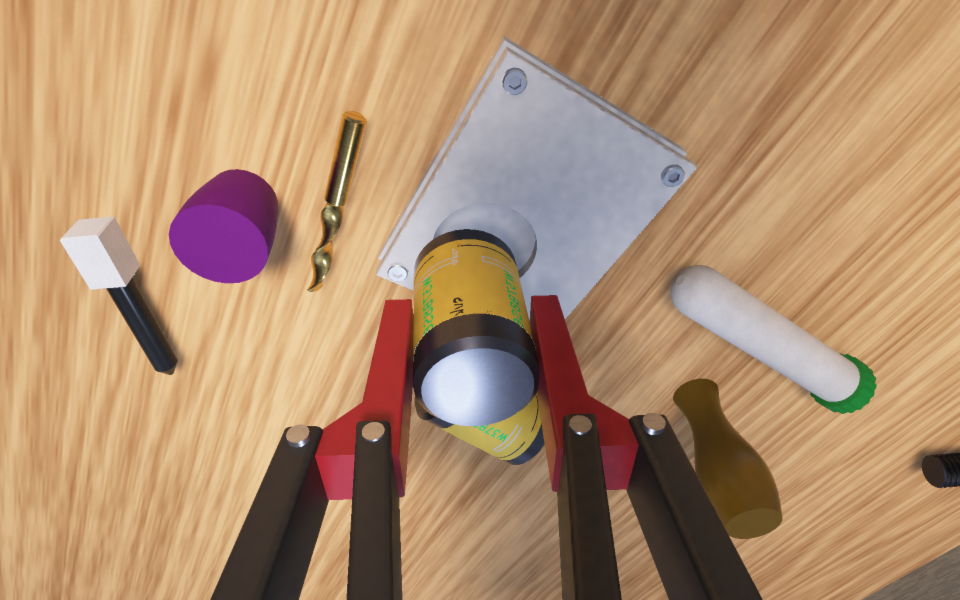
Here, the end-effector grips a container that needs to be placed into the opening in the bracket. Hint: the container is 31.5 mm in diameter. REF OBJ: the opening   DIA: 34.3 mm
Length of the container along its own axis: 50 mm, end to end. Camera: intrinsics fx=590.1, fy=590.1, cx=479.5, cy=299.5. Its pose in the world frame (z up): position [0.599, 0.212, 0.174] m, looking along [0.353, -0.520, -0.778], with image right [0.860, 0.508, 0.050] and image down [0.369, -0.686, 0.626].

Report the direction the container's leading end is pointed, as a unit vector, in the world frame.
[-0.03, -0.02, -1.00]
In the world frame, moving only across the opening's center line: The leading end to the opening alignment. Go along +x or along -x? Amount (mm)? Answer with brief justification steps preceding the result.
Move right ≈ 6.6 mm, along [0.83, 0.56, 0.00]
Move farther from the camera ≈ 1.2 mm, along [0.56, -0.83, 0.00]
x: 6.6 × 0.83 + 1.2 × 0.56 = 6.1 mm
So: +x, 6.1 mm
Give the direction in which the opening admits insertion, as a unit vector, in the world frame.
[0.00, 0.00, -1.00]
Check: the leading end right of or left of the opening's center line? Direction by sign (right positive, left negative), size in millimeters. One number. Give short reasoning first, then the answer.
Leading end at [465, 269], opening at [484, 249]
Gap along the axis ≈ 11.8 mm
Pushed straight in, it lands at [463, 247]
Its miss has a component of 20.5 px left
Scale that way ≈ 3.08 px/mm
Offset = 20.5 / 3.08 = 6.7 mm
So: -6.7
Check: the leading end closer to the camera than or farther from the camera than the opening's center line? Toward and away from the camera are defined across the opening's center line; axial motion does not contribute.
closer
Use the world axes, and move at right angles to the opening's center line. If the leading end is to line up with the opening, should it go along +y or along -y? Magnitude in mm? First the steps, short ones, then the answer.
Move right ≈ 6.6 mm, along [0.83, 0.56, 0.00]
Move farther from the camera ≈ 1.2 mm, along [0.56, -0.83, 0.00]
y: 6.6 × 0.56 + 1.2 × -0.83 = 2.7 mm
So: +y, 2.7 mm
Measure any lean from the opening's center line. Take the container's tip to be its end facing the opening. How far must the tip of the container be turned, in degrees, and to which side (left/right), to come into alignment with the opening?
2 degrees, right
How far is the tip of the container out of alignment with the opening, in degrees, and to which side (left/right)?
2 degrees, left
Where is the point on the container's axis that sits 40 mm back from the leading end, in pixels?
[475, 360]
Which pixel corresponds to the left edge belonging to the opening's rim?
[432, 253]
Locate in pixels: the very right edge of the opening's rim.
[537, 245]
